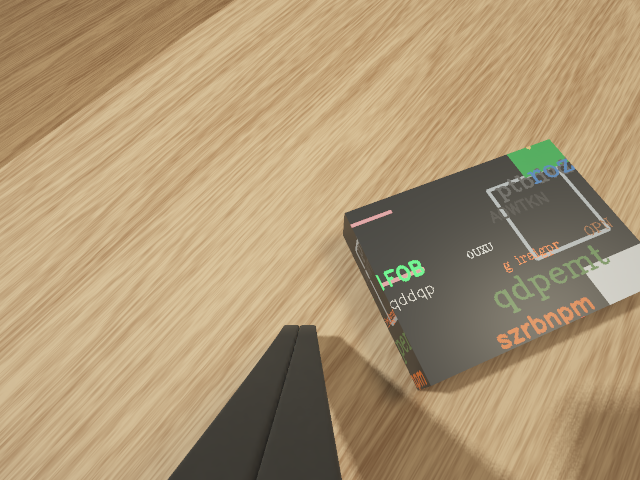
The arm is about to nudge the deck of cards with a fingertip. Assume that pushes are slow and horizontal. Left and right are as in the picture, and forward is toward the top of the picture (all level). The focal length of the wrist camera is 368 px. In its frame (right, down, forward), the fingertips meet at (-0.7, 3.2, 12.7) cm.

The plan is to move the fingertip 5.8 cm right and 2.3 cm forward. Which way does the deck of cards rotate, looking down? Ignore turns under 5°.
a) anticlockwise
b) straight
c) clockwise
b

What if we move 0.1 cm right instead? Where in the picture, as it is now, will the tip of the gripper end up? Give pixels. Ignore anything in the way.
(303, 332)
